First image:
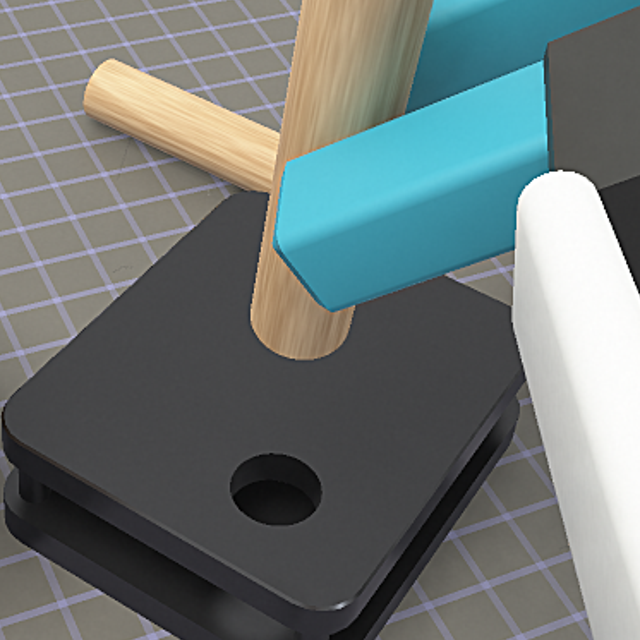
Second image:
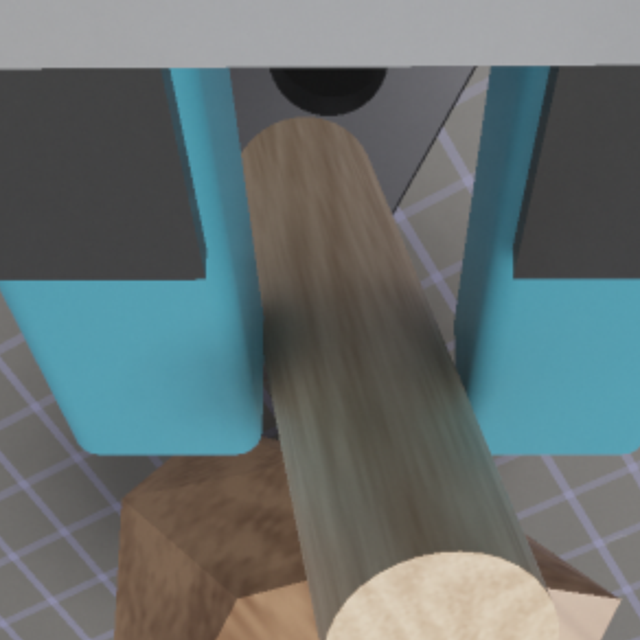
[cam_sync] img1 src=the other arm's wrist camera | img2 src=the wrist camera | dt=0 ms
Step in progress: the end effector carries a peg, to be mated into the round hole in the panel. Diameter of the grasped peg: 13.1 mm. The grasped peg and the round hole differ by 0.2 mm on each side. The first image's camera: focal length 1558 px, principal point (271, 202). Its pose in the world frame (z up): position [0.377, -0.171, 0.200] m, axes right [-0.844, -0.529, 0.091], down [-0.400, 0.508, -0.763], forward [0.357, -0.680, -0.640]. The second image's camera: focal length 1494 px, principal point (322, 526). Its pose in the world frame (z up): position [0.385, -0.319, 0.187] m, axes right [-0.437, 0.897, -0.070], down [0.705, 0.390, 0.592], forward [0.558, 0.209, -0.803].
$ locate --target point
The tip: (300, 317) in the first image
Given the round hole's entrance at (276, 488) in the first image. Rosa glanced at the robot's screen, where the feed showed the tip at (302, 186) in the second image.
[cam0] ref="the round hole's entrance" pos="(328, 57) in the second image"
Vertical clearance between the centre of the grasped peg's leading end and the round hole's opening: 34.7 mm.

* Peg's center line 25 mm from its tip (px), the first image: (325, 198)
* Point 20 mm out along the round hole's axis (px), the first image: (289, 394)
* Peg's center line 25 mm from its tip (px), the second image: (338, 305)
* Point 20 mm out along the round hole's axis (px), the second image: (314, 125)
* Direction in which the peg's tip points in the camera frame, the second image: [-0.12, -0.56, 0.82]
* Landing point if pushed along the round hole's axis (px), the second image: (328, 58)
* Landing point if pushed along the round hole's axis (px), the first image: (275, 488)
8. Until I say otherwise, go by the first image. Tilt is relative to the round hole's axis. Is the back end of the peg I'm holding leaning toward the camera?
Yes.
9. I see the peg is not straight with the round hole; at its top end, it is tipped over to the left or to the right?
It is tipped to the right.
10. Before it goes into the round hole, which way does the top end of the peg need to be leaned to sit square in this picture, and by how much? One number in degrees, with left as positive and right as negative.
2°
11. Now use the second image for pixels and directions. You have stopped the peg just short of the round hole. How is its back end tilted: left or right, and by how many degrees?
Right, 10°
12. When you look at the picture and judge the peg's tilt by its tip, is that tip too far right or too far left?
The tip is too far left.
